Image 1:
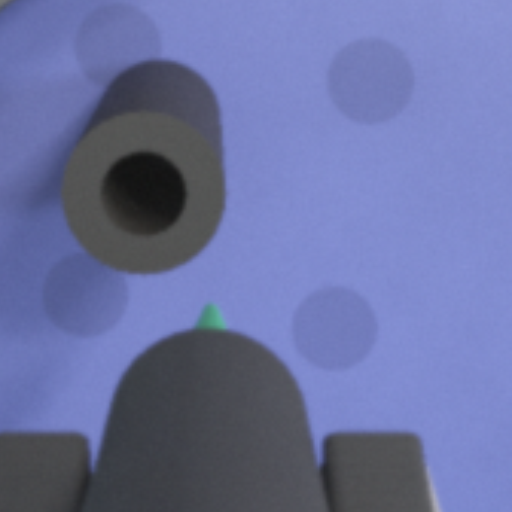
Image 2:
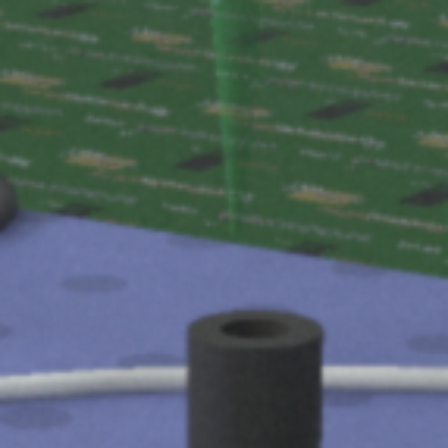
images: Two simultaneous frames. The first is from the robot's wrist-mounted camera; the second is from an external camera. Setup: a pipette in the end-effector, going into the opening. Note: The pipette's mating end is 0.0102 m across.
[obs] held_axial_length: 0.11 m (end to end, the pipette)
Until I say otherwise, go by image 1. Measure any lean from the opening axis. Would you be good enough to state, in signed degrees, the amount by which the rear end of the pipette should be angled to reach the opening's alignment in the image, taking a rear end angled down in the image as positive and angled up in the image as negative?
+3°
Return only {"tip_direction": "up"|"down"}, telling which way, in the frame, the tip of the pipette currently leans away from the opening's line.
{"tip_direction": "down"}
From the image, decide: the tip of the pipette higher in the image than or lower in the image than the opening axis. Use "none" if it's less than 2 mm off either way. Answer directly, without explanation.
lower
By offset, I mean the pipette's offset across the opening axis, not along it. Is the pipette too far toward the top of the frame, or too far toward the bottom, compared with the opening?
Too far toward the bottom
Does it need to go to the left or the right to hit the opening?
left
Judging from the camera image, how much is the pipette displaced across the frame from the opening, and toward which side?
8.6 mm toward the right
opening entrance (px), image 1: (143, 193)
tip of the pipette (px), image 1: (210, 311)
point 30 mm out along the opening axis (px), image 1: (133, 244)
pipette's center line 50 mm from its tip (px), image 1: (207, 426)
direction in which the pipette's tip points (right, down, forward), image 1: [0.01, -0.02, 1.00]
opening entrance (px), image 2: (255, 328)
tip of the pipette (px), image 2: (237, 231)
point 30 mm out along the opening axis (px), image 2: (257, 143)
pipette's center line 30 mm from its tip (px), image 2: (236, 51)
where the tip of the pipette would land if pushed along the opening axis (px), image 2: (236, 302)
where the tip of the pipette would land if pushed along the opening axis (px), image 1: (210, 287)
